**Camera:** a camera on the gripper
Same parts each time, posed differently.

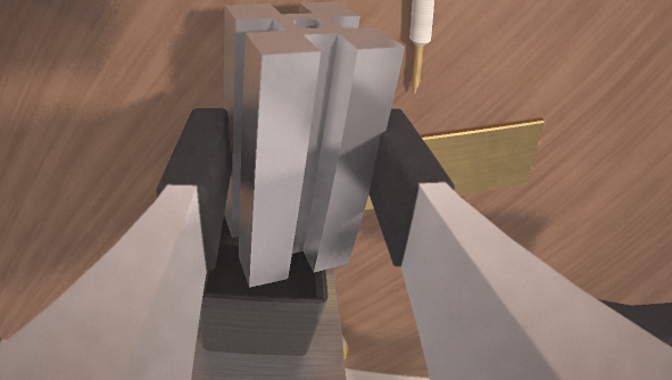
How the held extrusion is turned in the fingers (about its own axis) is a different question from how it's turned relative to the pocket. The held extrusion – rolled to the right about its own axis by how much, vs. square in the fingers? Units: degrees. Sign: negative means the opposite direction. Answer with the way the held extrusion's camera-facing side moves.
18
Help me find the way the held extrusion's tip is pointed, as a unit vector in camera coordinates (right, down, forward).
[-0.06, 0.85, 0.52]

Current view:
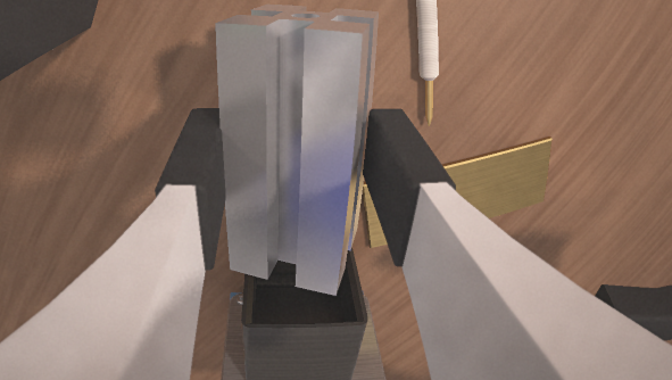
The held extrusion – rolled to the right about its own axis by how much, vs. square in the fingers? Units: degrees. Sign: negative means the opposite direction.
-20
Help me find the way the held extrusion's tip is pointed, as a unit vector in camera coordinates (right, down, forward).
[0.00, 0.92, 0.38]

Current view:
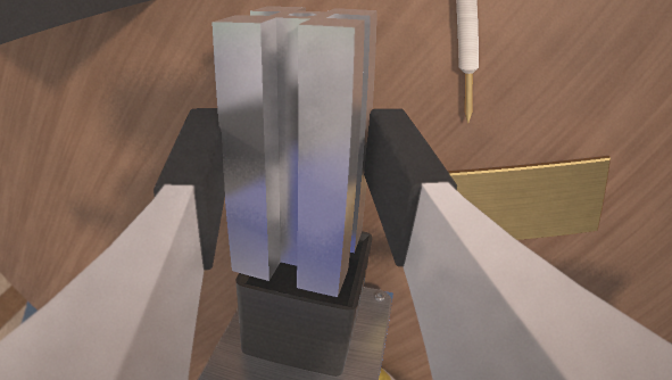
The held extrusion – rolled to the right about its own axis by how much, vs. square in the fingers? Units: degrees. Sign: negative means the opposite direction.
-22
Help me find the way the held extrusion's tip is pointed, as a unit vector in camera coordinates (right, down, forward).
[0.03, 0.94, 0.35]

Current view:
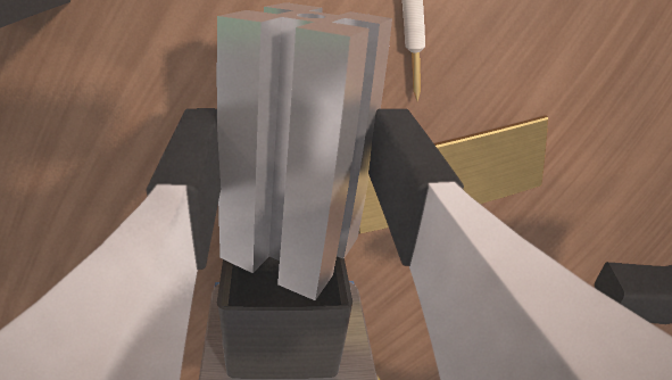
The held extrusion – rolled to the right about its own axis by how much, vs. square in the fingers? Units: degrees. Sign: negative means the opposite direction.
-31
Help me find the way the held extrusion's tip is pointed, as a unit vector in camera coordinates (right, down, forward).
[-0.04, 0.92, 0.38]

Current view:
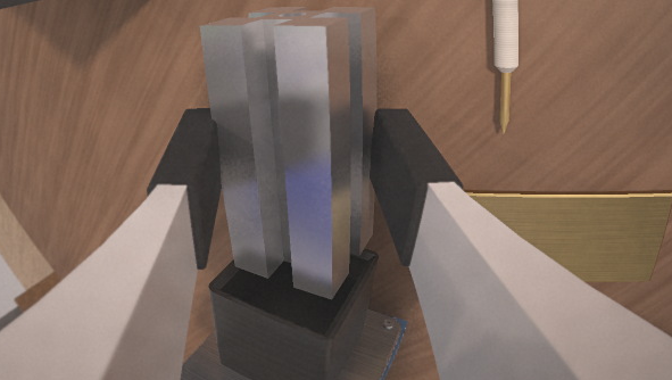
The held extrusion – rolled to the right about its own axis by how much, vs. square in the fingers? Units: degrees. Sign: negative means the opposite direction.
-31
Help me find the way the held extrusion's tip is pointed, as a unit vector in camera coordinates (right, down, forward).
[0.08, 0.94, 0.34]
